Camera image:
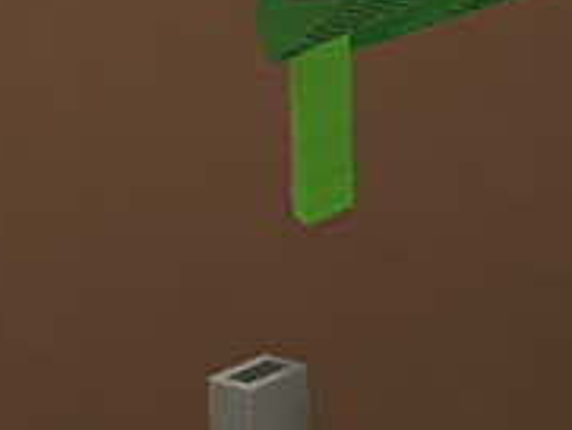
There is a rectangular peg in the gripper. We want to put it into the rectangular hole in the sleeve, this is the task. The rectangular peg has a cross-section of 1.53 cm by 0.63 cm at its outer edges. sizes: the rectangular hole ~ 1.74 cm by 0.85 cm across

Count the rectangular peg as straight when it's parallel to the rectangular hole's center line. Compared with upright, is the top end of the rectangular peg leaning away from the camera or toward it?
toward
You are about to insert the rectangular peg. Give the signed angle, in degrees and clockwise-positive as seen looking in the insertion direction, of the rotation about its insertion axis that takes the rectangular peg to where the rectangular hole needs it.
-15°
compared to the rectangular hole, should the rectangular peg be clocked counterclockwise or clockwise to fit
counterclockwise
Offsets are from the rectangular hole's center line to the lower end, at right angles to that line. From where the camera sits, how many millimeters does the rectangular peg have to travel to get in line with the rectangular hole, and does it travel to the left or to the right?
18.8 mm, to the left
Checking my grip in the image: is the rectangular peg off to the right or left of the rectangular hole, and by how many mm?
Right, 18.8 mm
